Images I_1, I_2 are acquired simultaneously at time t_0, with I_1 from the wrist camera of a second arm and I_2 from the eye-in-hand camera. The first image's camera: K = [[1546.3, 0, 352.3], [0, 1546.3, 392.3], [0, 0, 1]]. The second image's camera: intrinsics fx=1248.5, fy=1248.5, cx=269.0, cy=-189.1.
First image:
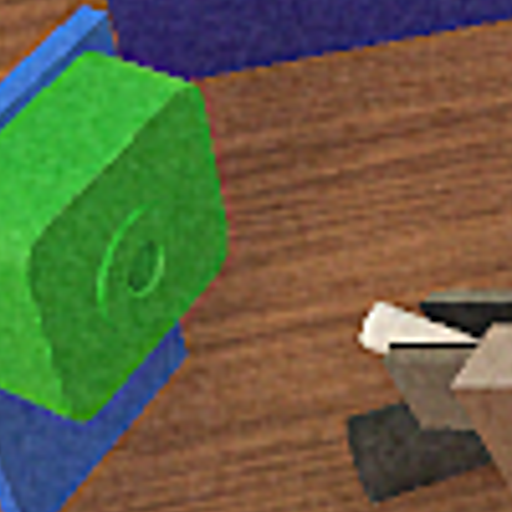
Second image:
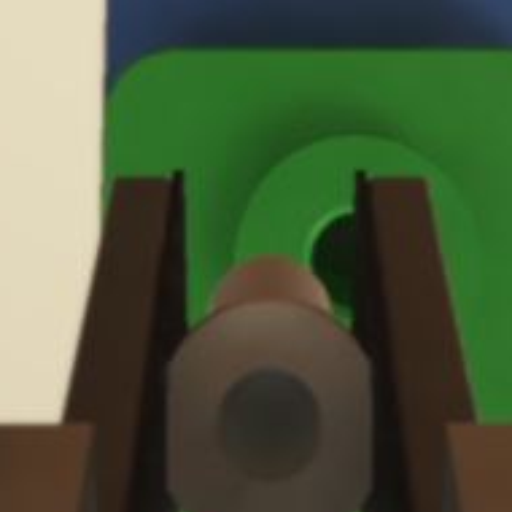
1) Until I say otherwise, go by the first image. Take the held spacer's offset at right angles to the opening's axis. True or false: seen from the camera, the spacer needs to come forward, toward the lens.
True
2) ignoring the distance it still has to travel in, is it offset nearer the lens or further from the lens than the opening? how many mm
further from the lens, 7.4 mm
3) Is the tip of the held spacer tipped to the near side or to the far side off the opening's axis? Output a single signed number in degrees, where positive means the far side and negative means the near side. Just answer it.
0
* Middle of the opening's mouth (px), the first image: (146, 268)
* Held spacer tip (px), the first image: (373, 325)
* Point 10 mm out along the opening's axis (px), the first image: (192, 286)
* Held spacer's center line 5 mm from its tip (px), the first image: (399, 334)
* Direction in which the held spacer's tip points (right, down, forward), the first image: [-0.86, -0.35, 0.37]
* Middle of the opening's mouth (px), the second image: (357, 261)
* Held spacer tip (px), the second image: (269, 320)
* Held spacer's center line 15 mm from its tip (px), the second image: (269, 378)
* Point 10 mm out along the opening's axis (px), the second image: (364, 279)
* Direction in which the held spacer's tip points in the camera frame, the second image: [0.00, 0.19, 0.98]
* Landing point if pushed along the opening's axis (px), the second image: (269, 231)
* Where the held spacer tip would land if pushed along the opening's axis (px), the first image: (176, 249)
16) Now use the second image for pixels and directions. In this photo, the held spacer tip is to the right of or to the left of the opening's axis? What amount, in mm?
8.7 mm left
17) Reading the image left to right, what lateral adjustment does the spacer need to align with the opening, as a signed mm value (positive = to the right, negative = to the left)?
+8.7 mm
